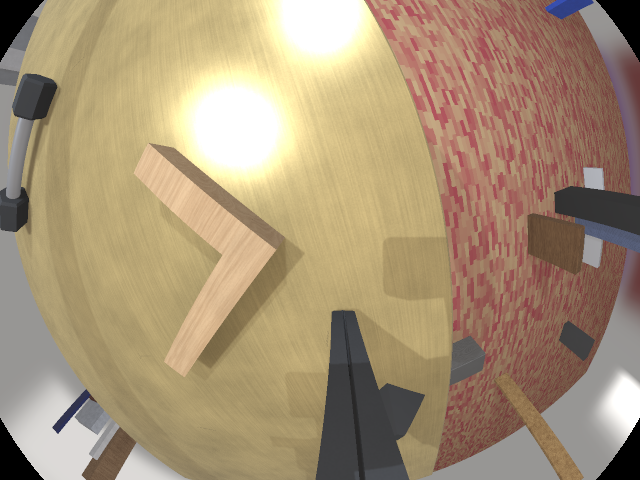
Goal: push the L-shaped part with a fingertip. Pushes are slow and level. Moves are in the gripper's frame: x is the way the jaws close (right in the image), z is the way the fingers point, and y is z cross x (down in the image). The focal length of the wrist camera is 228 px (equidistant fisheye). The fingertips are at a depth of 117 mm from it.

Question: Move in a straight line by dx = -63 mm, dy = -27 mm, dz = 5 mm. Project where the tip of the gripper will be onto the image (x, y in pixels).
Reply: [222, 262]

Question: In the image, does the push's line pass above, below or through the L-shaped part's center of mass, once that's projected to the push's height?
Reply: Above it

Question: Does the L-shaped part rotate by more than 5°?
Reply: Yes.
